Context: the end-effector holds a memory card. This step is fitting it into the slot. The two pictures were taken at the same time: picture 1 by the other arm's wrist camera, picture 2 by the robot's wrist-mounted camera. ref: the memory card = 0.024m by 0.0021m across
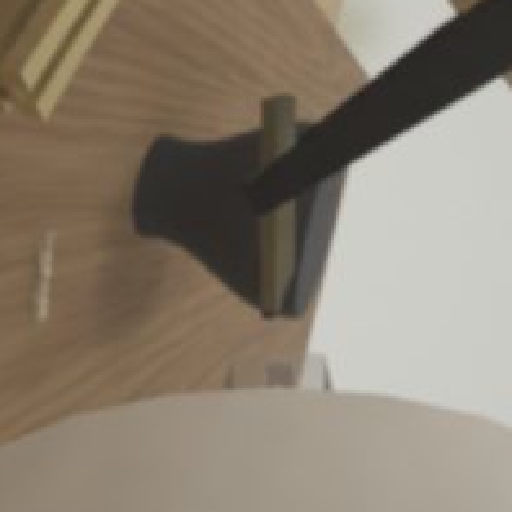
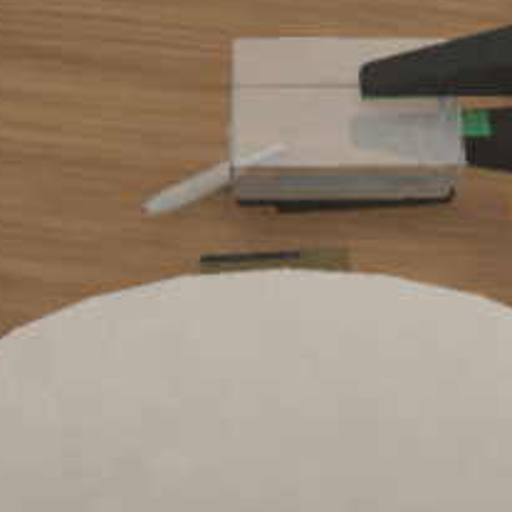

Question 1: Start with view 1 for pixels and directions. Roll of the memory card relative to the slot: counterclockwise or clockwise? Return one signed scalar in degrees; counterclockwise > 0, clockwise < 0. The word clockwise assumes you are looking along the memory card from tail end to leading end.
-8
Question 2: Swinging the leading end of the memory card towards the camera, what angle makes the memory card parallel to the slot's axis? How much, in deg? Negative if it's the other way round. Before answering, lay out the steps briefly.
If it were straight, the memory card would be seen about 78° from end-on
It's seen about 72° from end-on
Its tail end leans 78 - 72 = 6° closer to the camera, so its leading end points farther from the camera
Answer: 6
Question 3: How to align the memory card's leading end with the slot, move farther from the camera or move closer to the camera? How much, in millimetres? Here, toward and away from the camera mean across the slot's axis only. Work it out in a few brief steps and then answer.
View 1: leading end at (279, 295), slot at (278, 390)
View 2: leading end at (274, 253), slot at (345, 183)
Let g be the gap along the axis, d the offset away from view 1's camera, and s the offset to the right in view 1
s ≈ 0.1 mm
In view 1 it looks 15.4 mm out along the axis: 0.94 g + 0.34 d = 15.4
In view 2 it looks -11.9 mm across the axis (right is positive): -1.0 d + 0.09 s = -11.9
Solving: g = 12.1 mm, d = 11.9 mm
Answer: 11.9 mm closer
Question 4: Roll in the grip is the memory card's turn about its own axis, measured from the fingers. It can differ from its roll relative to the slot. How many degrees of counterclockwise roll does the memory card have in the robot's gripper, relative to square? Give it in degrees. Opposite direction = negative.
-8
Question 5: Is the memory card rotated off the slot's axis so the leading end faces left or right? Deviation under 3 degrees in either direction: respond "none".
none
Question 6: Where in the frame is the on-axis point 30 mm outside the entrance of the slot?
(278, 189)
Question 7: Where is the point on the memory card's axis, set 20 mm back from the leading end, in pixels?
(279, 172)
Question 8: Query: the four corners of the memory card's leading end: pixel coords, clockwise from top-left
(282, 274), (294, 275), (274, 320), (260, 319)
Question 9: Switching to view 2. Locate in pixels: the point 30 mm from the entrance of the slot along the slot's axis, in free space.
(351, 363)
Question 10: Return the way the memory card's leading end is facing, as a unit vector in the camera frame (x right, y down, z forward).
[-0.10, -0.91, 0.41]
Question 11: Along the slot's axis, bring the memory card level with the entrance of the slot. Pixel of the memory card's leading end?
(274, 183)
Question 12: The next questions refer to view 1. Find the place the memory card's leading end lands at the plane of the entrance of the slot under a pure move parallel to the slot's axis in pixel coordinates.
(279, 365)
